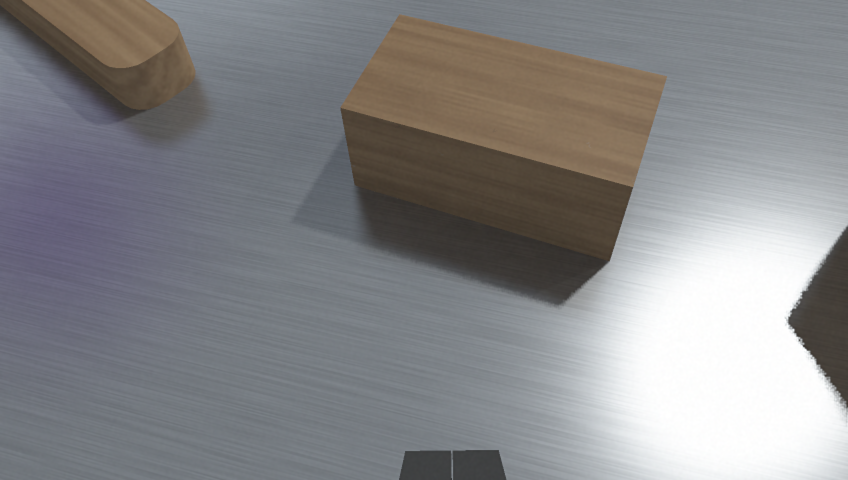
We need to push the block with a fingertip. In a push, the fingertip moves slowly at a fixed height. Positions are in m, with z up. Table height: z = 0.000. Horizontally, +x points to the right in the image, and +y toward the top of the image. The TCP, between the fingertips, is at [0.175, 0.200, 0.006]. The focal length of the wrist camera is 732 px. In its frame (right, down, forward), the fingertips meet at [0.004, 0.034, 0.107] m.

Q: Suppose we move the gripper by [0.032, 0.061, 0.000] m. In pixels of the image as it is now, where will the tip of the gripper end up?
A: [611, 154]

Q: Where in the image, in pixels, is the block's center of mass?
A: [501, 134]

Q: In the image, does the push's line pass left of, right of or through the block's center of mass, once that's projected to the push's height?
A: Right of it

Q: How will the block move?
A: It slides, and turns counterclockwise by about 35° (seen from above).
